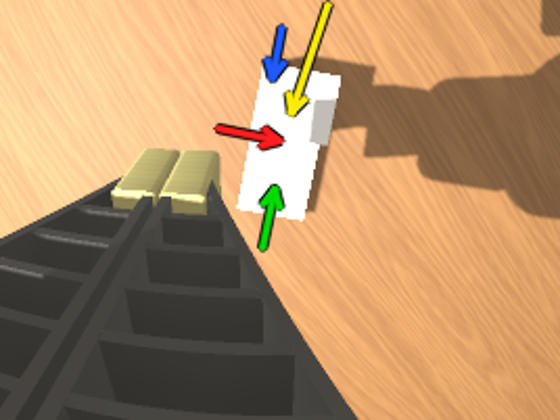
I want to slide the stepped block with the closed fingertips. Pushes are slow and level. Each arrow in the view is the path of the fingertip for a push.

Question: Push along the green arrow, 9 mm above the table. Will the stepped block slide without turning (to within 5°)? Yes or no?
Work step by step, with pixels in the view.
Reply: The push goes from [262, 247] to [274, 189].
In the view, it goes mostly up.
The center of mass is at [288, 124].
The push's line passes through the center of mass.
Pushing up, through the center of mass, slides it with almost no turn.
Answer: Yes
